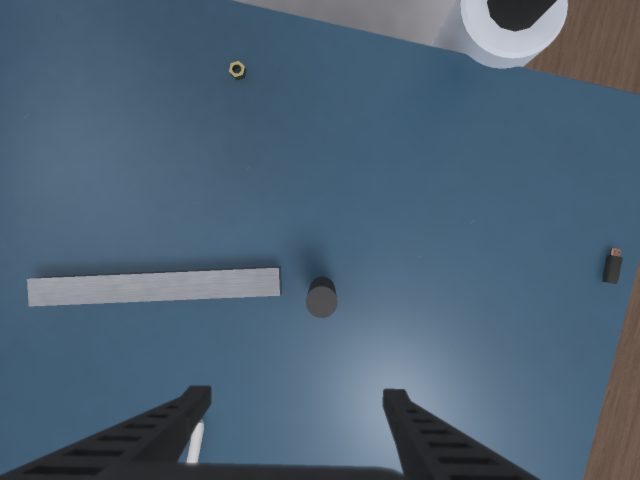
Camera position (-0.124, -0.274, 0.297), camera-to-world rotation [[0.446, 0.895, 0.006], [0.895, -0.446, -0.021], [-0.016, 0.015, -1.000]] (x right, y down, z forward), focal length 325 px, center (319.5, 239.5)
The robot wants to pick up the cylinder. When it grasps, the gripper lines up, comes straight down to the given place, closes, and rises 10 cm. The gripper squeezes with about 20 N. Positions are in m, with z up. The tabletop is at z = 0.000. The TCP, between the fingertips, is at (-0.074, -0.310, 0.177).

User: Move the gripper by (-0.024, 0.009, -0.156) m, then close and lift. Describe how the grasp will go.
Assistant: A finger catches its edge, and pushes it aside.

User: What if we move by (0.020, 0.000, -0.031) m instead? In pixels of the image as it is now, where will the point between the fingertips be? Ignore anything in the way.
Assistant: (321, 402)

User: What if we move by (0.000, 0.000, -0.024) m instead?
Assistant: (301, 370)

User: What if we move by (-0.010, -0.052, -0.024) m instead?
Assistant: (189, 399)

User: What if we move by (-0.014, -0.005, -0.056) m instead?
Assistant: (285, 326)
